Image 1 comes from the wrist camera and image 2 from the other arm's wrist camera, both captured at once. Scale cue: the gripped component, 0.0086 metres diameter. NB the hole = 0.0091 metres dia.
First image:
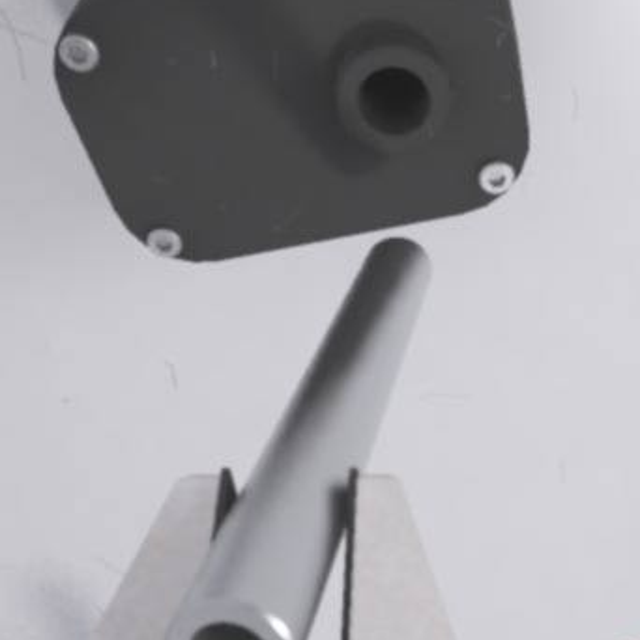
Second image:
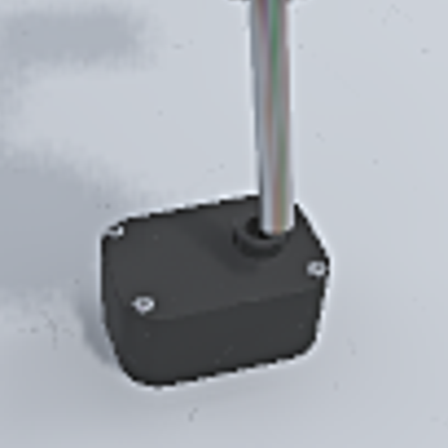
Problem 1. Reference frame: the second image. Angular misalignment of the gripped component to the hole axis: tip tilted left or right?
right
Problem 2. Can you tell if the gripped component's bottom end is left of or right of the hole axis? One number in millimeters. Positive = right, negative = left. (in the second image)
4.0
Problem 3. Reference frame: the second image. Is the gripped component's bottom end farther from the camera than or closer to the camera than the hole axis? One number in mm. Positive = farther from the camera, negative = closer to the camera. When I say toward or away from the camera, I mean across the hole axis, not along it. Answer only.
-14.9
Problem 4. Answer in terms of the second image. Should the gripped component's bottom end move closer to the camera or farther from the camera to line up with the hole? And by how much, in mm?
farther, 14.9 mm
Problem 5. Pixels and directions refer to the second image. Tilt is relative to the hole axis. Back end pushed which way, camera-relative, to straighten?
Toward the camera.
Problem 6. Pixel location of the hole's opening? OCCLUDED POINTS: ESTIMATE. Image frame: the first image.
(393, 102)
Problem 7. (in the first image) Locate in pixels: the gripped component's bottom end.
(398, 269)
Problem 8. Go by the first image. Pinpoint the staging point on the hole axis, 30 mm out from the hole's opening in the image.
(385, 232)
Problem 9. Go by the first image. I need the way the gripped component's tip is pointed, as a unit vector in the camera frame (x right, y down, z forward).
[0.11, -0.43, 0.90]
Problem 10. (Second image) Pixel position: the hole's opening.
(261, 226)
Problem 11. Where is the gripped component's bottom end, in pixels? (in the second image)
(277, 224)
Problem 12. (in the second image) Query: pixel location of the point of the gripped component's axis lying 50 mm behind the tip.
(268, 15)
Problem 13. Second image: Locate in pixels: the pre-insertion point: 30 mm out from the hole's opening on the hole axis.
(273, 132)
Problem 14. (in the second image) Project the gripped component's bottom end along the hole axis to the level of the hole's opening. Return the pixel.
(271, 266)
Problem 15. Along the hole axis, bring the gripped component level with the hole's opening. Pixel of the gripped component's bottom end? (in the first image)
(400, 209)
